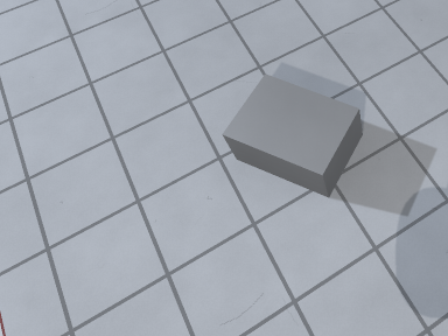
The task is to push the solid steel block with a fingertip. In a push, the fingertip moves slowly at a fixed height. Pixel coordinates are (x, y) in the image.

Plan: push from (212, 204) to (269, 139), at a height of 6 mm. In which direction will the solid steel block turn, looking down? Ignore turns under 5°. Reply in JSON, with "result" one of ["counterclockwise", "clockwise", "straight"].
{"result": "clockwise"}
